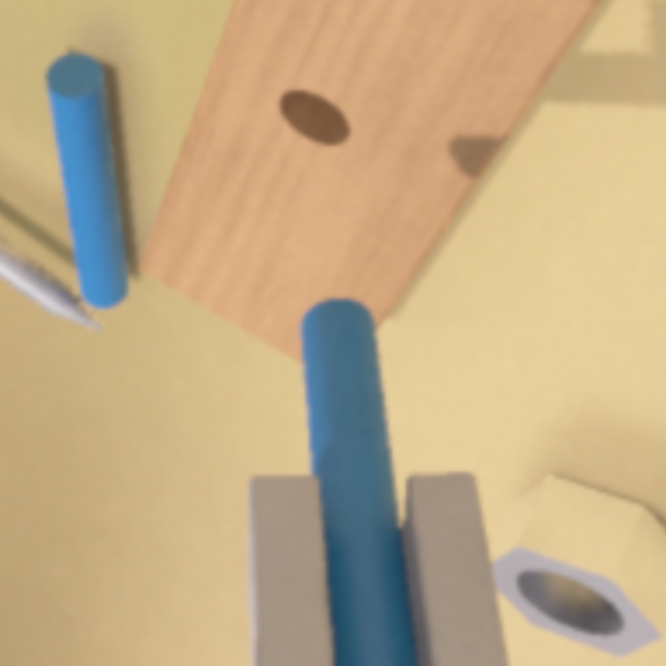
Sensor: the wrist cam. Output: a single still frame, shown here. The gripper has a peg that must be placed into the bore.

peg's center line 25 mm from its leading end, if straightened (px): (152, 652)
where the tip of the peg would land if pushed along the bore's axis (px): (439, 147)
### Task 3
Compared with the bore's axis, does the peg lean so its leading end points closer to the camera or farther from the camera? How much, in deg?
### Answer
farther, 27.7°
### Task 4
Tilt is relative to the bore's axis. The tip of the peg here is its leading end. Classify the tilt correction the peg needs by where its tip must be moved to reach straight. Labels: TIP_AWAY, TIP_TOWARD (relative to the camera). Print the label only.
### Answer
TIP_TOWARD
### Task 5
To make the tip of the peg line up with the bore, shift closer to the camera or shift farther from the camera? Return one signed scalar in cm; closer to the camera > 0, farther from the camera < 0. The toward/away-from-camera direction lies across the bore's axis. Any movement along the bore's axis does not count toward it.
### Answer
-0.48
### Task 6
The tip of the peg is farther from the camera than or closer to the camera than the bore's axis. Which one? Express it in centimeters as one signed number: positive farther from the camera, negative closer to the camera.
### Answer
-0.48
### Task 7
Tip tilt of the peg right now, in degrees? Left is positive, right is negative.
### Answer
+21.1°
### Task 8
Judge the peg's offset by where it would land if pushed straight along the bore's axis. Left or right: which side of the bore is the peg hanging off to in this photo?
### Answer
right
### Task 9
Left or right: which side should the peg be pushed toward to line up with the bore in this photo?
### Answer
left
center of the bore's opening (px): (314, 118)
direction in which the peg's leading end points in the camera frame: [0.00, -0.62, 0.79]
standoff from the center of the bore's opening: 1.62 cm
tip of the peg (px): (337, 326)
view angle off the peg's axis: 40.8°
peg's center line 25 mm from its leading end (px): (368, 625)
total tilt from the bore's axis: 34.3°
